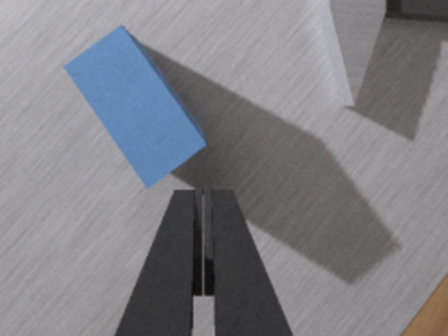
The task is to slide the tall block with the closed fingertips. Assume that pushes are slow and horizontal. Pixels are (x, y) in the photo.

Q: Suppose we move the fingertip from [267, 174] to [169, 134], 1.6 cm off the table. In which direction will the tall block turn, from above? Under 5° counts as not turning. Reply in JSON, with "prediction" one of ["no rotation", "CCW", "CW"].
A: {"prediction": "CW"}
